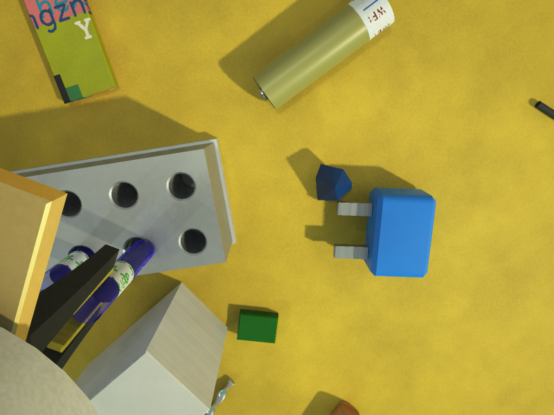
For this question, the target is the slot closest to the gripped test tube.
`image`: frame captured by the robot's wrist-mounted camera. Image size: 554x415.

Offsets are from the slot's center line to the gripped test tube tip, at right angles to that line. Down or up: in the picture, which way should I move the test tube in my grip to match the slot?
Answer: down
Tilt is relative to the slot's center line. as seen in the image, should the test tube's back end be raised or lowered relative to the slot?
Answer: it should be lowered.
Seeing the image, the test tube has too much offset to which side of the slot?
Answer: The right
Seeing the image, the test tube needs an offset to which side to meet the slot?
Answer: The left
